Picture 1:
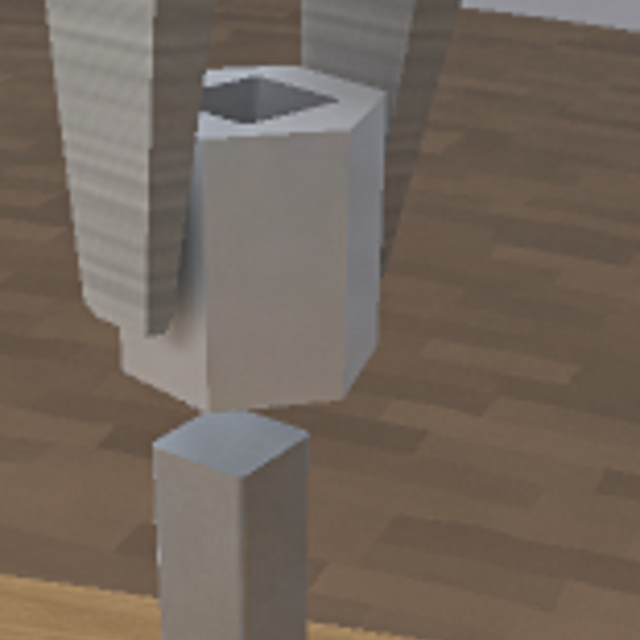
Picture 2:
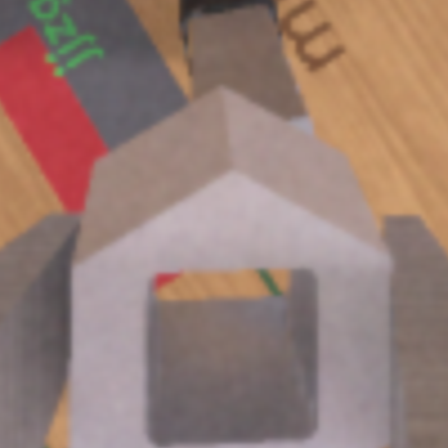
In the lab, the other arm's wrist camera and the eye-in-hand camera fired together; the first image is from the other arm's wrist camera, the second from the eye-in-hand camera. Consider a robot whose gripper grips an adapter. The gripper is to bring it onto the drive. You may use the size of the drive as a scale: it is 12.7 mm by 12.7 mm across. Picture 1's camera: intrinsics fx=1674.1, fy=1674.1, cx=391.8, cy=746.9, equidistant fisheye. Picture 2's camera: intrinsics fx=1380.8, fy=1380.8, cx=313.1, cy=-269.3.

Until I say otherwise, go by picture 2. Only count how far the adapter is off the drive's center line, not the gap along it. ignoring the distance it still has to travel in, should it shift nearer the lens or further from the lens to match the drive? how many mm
nearer the lens, 1.0 mm
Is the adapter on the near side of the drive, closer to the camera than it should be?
No
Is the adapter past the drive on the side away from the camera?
Yes
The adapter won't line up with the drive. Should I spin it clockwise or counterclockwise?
Spin it 11° counterclockwise.
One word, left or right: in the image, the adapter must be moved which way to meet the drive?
right
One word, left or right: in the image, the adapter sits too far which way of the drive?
left
